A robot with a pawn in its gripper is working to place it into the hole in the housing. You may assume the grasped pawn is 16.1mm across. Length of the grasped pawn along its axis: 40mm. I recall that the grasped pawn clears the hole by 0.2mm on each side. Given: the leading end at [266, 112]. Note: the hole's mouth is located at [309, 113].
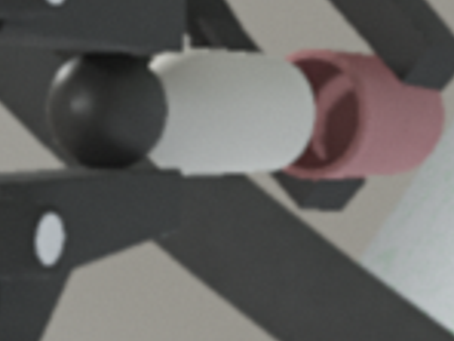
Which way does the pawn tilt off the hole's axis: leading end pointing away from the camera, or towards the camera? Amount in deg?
0°
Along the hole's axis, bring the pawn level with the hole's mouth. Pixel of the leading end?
[309, 113]
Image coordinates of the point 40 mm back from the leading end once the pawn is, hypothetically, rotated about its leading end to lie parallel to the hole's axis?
[68, 109]
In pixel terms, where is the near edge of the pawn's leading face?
[312, 113]
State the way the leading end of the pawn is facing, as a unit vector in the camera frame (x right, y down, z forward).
[0.67, 0.02, 0.75]
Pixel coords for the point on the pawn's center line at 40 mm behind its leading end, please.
[68, 109]
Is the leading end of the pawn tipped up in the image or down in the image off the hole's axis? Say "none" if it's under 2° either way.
none
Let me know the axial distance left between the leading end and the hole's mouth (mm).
11 mm
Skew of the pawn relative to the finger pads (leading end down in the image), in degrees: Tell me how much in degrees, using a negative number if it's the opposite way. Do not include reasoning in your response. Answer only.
0
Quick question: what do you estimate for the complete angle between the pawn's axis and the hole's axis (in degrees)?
0°
